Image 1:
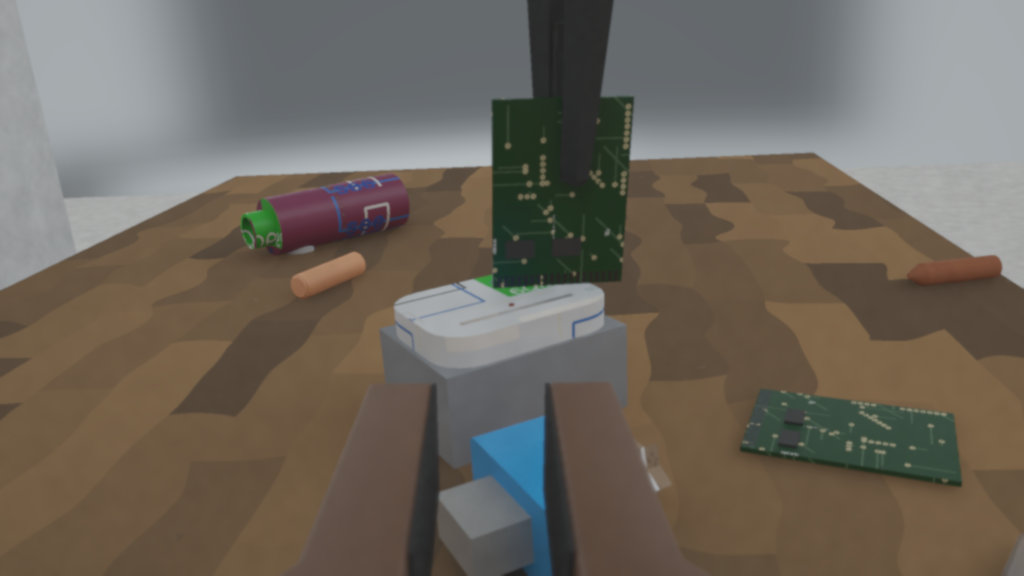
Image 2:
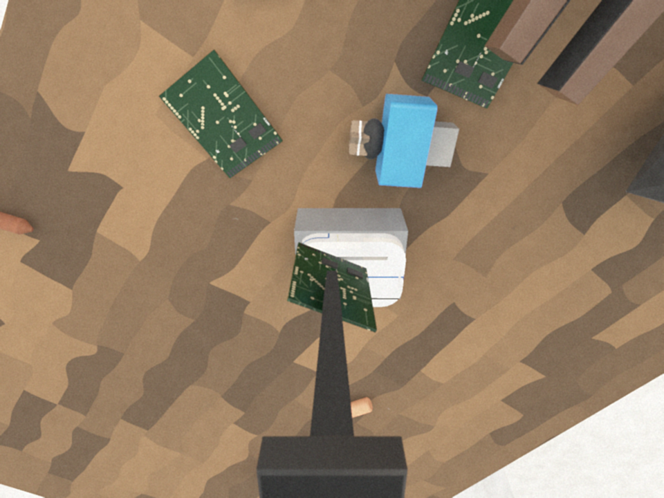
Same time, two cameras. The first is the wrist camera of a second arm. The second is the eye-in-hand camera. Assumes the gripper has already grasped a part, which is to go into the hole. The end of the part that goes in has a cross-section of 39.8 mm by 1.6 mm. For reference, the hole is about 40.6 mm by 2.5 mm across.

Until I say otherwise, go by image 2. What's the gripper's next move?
Swing the part's tail end 7.1° away from the camera, pivoting on its leading end. Turn it 23.2° counterclockwise, as seen from its tail end. Shift the part 10.4 mm right and 6.6 mm away from the camera. Then guide it straight in.

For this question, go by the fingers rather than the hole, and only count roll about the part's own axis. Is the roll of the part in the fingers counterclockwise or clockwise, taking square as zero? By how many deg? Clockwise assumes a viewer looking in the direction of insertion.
23.2° clockwise

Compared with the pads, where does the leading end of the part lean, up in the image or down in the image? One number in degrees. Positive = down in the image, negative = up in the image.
0.0
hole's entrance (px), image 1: (518,308)
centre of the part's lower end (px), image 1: (557,284)
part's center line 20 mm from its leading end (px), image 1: (559,222)
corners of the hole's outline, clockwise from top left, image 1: (458,323), (570,293), (574,295), (462,325)
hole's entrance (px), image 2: (351,258)
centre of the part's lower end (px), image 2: (332,256)
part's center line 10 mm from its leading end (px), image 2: (332,264)
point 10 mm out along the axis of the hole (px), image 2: (352,268)
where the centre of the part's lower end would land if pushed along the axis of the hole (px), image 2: (332,249)
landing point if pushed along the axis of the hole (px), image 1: (558,306)

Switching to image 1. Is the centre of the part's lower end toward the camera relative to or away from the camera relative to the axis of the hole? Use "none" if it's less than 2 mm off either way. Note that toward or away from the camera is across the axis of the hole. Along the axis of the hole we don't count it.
none
